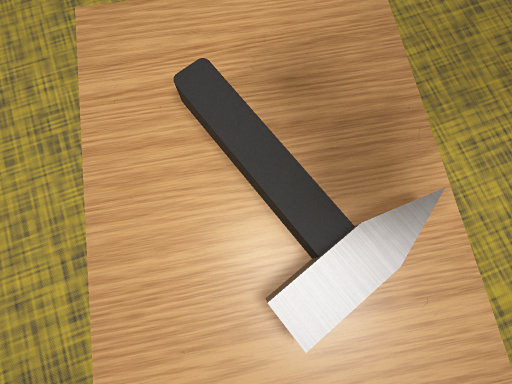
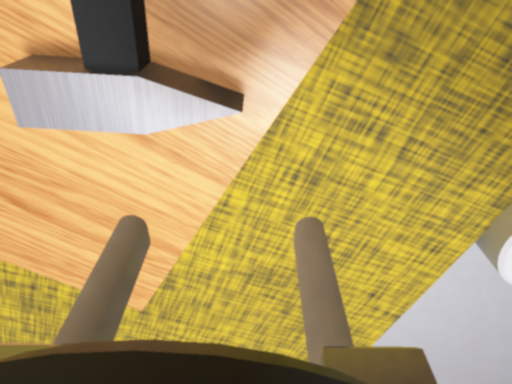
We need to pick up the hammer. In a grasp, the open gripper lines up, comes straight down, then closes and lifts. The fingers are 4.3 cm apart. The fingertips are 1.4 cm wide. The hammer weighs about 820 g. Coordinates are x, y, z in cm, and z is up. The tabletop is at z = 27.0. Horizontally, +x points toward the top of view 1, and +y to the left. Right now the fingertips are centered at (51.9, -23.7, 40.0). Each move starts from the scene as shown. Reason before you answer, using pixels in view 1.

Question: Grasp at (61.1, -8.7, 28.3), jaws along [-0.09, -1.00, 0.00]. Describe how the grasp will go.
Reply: Open fingertips: (170, 67) and (230, 73)
Their height above the table: 1.3 cm
Way in: clear.
The fingers overlap it by 1.0 cm from their tips.
They meet a corner or a slope.
That's too steep for friction to hold.
Answer: It slips out as the fingers close.

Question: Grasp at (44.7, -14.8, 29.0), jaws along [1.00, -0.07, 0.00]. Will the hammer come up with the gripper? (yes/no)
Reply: Open fingertips: (292, 357) and (295, 277)
Their height above the table: 2.0 cm
Way in: a finger hits the hammer at (308, 270).
Answer: no
